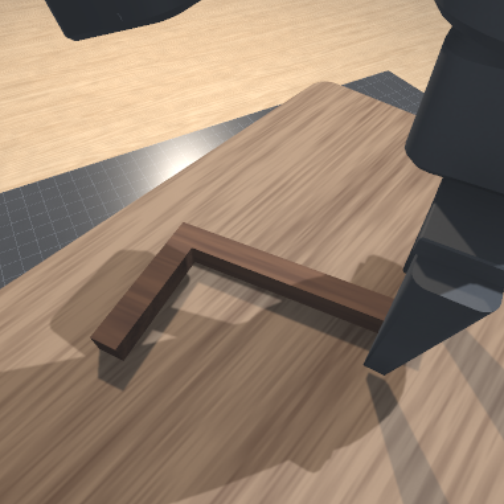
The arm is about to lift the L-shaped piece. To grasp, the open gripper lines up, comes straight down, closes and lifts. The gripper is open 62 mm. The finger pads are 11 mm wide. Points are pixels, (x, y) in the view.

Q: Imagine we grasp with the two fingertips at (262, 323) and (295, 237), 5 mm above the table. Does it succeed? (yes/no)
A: yes
